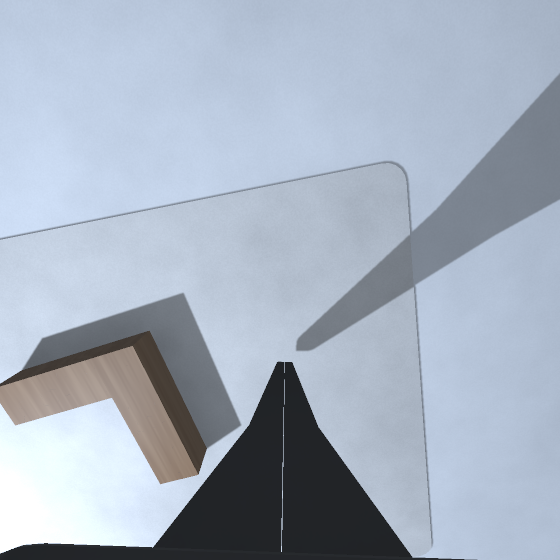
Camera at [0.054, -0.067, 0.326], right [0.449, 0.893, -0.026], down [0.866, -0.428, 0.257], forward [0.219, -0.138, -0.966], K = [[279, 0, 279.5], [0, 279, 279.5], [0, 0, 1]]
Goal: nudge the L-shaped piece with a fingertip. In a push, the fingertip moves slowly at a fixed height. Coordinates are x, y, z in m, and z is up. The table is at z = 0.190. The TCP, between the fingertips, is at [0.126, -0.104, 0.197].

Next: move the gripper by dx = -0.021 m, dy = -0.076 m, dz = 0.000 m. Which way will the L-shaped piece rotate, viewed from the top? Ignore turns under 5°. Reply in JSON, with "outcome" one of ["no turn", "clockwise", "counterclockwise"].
{"outcome": "no turn"}

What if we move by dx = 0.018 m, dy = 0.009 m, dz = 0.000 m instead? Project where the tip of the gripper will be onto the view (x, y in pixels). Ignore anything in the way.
[314, 386]
